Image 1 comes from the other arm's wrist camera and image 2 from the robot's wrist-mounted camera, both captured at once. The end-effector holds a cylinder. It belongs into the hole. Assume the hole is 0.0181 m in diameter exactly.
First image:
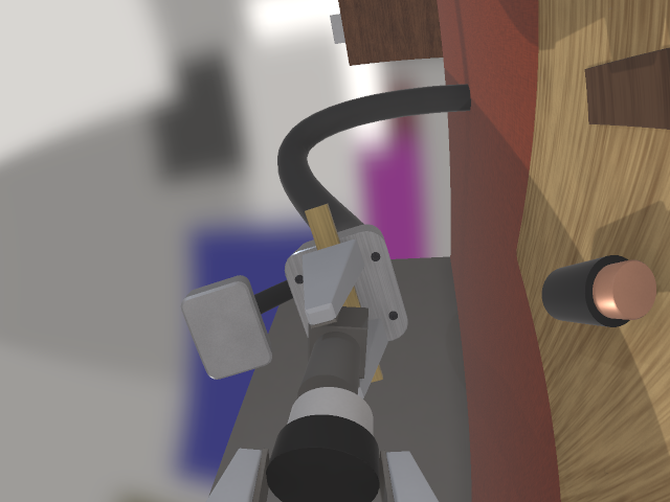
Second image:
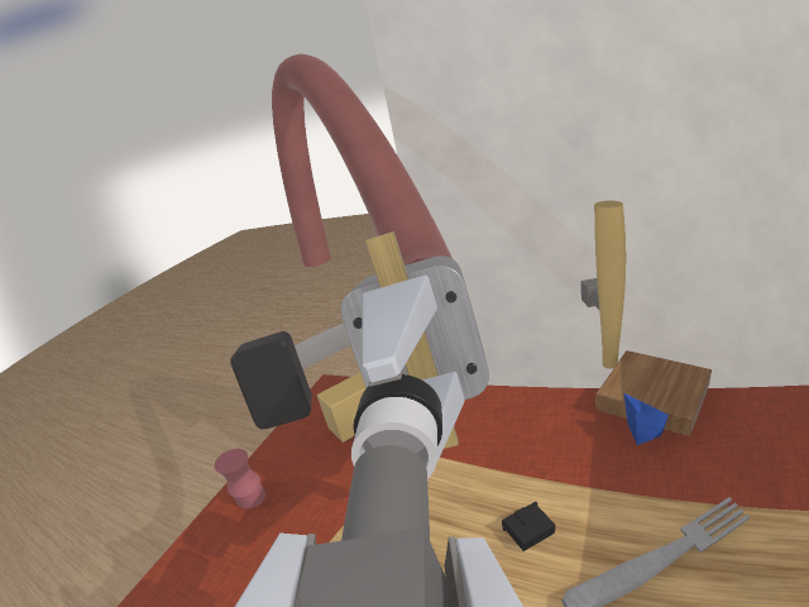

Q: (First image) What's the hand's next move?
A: Tilt the cylinder's back end 2° closer to the camera, pivoting on its tip. Move the cylinder 2.1 mm right and 0.9 mm closer to the camera. Then guide it straight in.
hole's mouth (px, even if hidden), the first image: (331, 419)
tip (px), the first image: (327, 399)
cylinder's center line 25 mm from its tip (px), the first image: (335, 359)
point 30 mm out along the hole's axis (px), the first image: (339, 362)
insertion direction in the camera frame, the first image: [-0.09, 0.25, -0.96]
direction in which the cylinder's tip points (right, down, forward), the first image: [-0.11, 0.21, -0.97]
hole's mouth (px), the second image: (393, 458)
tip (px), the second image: (390, 474)
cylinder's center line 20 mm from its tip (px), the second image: (386, 533)
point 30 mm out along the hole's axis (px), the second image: (382, 541)
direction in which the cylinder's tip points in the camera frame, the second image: [0.03, -0.30, 0.95]
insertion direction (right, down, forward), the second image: [0.07, -0.30, 0.95]
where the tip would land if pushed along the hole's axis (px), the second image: (393, 451)
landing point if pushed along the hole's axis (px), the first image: (323, 420)
